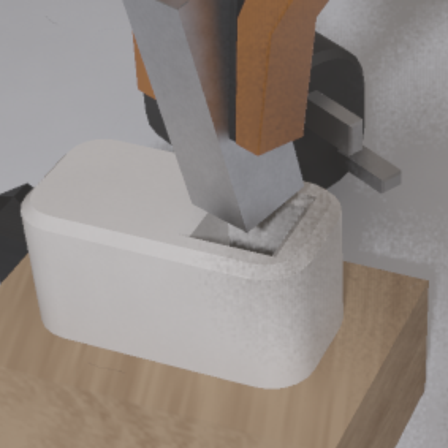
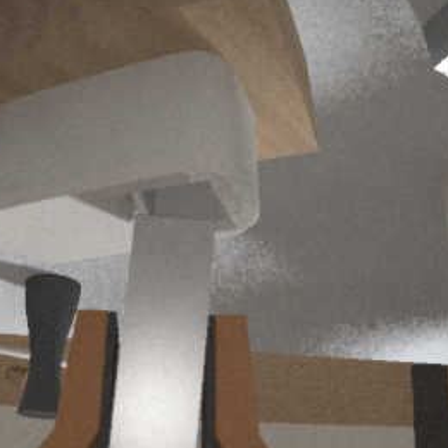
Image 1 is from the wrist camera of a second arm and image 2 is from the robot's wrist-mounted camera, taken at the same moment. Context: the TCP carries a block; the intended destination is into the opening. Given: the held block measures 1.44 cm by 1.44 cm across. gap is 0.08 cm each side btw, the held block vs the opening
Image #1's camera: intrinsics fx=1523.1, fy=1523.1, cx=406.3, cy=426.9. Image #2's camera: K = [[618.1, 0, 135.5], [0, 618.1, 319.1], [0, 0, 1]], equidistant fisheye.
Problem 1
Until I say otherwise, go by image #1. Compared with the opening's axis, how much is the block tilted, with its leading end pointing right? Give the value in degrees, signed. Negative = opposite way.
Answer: +10
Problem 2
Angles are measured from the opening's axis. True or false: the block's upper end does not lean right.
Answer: true
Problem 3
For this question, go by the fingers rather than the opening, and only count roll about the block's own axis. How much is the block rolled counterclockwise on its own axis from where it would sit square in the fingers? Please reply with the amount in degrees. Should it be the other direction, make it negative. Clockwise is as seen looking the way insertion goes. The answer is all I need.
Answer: 0
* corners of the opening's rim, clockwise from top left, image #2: (121, 200), (202, 186), (227, 226), (153, 237)
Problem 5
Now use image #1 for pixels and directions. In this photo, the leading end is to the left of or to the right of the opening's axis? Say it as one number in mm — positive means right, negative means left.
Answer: +0.4
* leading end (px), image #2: (174, 228)
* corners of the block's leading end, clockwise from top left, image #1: (192, 204), (248, 159), (304, 186), (247, 233)
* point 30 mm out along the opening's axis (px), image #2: (171, 364)
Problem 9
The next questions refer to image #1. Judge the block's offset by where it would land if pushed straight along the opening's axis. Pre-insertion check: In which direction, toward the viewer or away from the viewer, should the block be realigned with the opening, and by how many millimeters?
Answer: Toward the viewer, 0.7 mm
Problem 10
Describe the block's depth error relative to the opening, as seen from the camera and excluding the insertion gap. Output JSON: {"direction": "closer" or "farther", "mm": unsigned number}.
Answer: {"direction": "farther", "mm": 0.7}
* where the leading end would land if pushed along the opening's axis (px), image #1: (249, 212)
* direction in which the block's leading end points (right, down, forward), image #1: [0.15, 0.65, 0.75]
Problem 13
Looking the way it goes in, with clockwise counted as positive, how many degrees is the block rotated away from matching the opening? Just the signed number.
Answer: +23
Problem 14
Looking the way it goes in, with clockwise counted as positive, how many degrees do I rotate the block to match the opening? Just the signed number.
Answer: -23
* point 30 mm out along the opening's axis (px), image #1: (237, 66)
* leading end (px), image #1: (248, 195)
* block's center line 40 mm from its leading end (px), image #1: (189, 3)
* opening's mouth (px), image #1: (247, 215)
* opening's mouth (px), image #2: (176, 213)
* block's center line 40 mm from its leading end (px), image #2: (153, 442)
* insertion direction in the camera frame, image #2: [0.05, -0.94, 0.34]
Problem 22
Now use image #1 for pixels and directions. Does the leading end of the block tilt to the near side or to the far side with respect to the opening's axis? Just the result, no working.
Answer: far side
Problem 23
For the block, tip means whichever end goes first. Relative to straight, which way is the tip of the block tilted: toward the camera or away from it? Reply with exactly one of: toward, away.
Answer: away
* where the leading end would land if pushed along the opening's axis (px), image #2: (175, 211)
